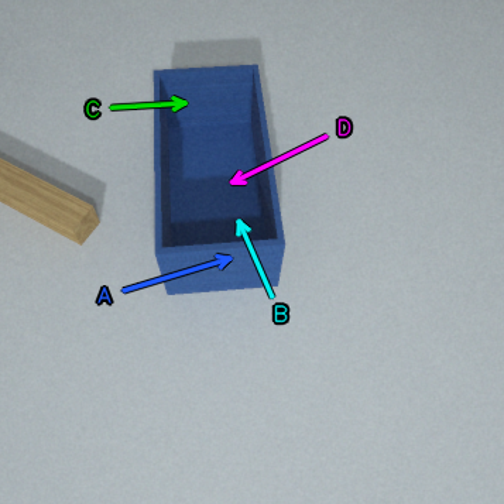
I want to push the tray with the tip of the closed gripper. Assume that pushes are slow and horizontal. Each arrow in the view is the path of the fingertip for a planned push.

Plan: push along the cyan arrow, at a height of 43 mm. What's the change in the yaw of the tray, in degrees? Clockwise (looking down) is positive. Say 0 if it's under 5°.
0

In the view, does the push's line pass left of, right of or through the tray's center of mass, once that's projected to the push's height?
Through it

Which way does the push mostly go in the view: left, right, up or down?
up

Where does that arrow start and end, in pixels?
From (272, 296) to (239, 221)
